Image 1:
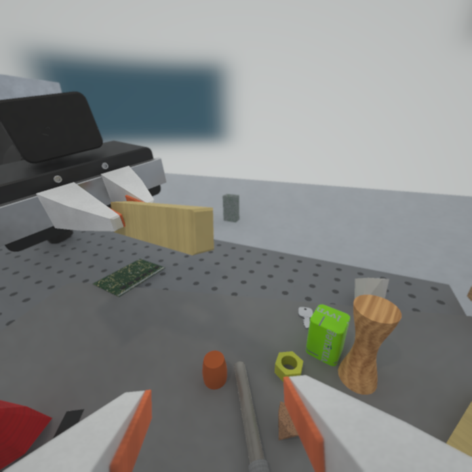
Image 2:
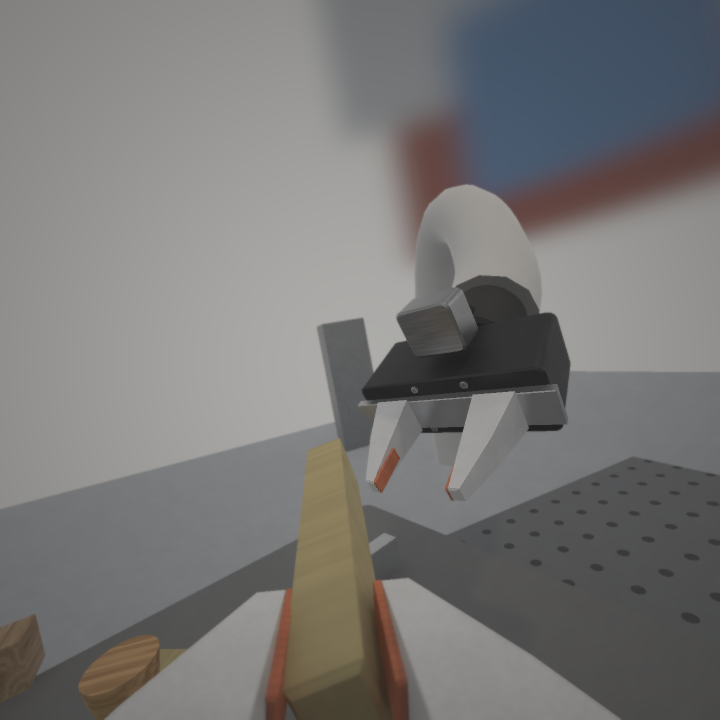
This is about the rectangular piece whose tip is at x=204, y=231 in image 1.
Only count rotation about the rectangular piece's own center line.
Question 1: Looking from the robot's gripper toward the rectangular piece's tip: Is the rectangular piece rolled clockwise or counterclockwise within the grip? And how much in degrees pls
Counterclockwise, 19 degrees

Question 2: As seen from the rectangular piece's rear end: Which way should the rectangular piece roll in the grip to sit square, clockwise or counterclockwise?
Clockwise

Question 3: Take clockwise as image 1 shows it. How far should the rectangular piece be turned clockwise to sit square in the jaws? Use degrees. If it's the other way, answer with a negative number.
-19

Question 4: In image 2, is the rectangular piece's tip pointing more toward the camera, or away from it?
Away
